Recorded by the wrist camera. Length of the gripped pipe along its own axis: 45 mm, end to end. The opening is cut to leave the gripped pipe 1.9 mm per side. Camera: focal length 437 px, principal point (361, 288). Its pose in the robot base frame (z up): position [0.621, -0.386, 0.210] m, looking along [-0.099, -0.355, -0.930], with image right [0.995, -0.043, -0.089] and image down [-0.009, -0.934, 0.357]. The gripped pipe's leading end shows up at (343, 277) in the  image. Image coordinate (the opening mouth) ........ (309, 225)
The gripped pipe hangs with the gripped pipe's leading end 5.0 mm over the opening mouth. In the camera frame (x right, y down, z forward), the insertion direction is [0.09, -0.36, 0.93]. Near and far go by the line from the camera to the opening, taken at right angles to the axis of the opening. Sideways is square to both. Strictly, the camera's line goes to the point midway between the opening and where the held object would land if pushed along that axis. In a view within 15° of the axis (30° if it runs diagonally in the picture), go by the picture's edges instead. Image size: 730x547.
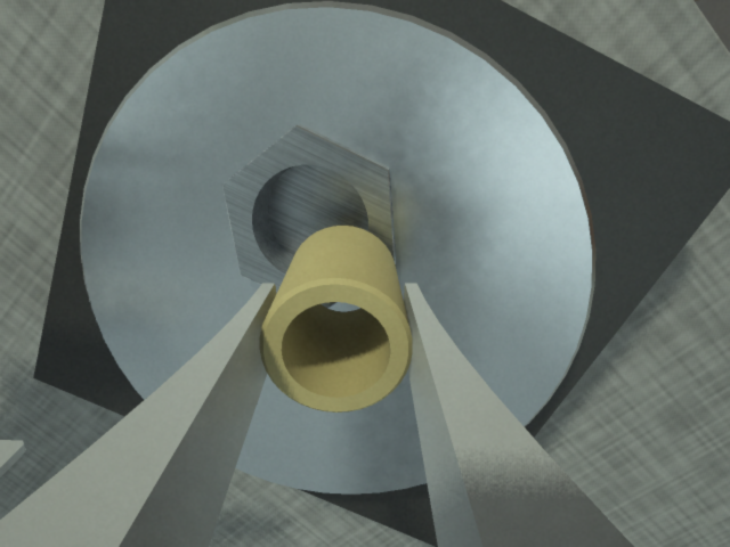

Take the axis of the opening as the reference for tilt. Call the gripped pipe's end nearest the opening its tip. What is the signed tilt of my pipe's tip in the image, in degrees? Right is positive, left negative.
-5°
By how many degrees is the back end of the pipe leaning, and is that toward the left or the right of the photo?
5°, toward the right.
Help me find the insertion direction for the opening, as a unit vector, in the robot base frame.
[0.00, 0.00, -1.00]
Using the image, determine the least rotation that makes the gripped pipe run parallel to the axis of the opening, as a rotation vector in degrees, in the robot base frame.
[-1, -5, 0]
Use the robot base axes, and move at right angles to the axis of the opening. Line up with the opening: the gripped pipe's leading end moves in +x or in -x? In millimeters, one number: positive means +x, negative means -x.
-10.2
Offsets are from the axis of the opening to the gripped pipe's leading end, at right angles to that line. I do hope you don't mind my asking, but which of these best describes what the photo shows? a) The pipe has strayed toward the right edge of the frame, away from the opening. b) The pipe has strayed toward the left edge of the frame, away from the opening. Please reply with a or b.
a
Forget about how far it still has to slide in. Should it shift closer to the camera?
Yes
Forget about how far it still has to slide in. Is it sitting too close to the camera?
No
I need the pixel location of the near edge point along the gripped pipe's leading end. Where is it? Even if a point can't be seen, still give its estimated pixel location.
(370, 233)
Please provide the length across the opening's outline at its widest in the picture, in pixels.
120 px
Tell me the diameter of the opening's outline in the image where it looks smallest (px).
112 px
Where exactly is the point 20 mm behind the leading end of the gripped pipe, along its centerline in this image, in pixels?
(340, 303)
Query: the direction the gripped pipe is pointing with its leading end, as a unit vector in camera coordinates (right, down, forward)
[0.00, -0.37, 0.93]
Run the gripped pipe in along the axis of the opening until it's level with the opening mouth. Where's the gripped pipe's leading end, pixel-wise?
(345, 272)
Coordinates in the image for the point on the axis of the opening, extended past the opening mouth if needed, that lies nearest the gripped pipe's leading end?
(306, 229)
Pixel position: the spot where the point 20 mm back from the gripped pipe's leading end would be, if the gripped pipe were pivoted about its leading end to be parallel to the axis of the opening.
(333, 302)
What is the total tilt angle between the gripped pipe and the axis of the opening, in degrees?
5°
